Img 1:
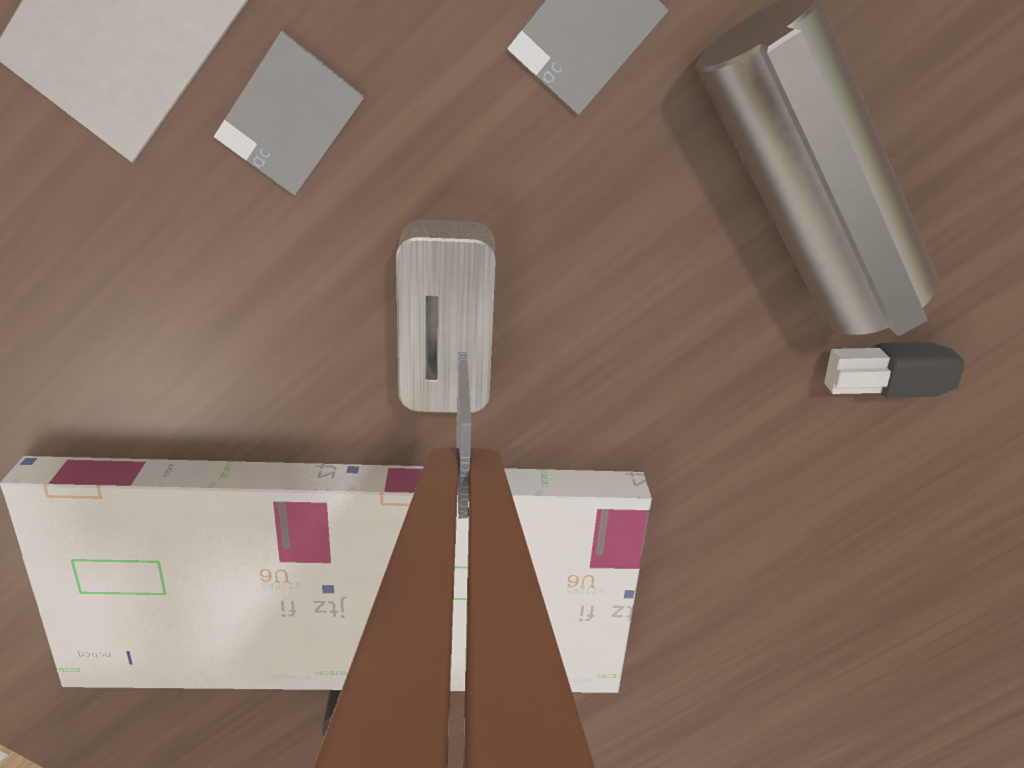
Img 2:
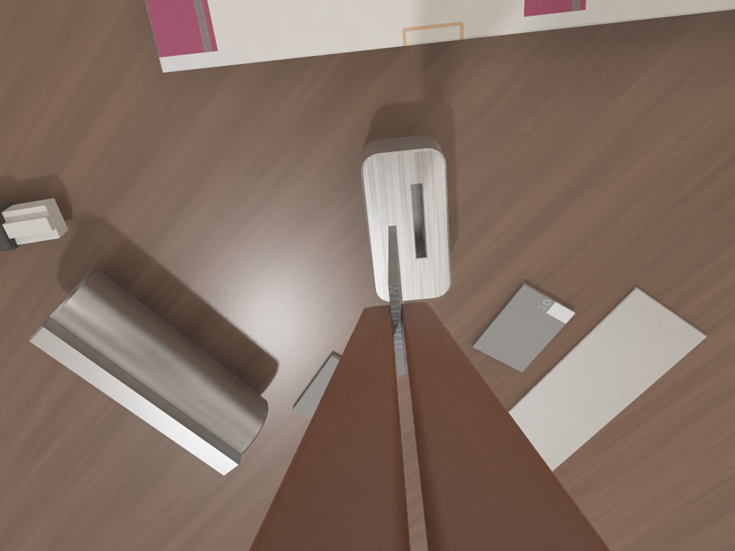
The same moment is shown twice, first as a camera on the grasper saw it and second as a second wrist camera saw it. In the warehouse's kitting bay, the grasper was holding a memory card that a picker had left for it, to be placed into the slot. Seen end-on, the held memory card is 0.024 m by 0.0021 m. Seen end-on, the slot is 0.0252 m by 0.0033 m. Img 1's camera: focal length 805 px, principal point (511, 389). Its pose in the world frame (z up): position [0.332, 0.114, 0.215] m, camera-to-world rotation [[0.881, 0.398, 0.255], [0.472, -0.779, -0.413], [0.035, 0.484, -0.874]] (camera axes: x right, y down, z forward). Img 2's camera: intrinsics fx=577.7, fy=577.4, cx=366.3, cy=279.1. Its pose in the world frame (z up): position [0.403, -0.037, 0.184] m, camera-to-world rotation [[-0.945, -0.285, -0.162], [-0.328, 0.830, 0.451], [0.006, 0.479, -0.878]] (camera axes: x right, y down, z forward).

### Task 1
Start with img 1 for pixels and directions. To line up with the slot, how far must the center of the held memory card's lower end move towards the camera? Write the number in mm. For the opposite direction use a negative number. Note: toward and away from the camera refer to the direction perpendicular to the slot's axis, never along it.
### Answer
0.2

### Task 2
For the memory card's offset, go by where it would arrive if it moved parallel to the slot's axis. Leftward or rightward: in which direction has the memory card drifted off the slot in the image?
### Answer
Rightward

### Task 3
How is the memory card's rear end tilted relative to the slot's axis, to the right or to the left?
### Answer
Right
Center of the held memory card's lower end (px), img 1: (461, 396)
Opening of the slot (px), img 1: (431, 339)
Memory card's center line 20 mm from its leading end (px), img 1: (463, 441)
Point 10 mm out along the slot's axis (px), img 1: (429, 356)
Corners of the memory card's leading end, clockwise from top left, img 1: (458, 351), (467, 351), (464, 438), (456, 437)
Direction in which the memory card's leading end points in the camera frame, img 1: [-0.07, -0.49, 0.87]
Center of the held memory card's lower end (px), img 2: (396, 266)
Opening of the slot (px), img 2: (419, 222)
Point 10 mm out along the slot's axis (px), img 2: (422, 235)
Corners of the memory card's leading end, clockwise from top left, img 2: (388, 225), (396, 225), (403, 304), (395, 304)
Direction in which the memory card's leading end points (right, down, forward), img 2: [0.03, -0.47, 0.88]
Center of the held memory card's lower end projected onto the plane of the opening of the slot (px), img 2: (391, 223)
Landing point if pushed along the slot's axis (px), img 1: (463, 343)
